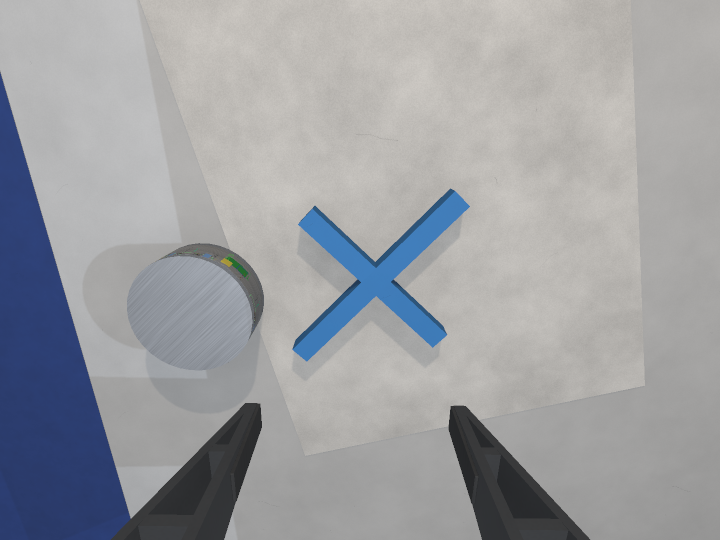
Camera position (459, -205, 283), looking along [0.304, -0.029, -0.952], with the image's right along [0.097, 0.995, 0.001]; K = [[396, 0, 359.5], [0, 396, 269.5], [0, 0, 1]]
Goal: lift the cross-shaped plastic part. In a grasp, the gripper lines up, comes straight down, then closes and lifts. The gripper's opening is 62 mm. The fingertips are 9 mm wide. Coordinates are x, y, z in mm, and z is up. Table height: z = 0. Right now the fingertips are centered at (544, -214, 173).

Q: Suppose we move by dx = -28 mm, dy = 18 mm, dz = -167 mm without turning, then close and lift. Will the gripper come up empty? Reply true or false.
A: true

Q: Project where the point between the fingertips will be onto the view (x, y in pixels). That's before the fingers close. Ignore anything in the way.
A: (378, 226)

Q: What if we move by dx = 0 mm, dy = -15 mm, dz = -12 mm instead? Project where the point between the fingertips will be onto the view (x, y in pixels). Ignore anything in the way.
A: (315, 397)

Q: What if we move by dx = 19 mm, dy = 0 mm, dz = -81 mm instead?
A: (360, 346)
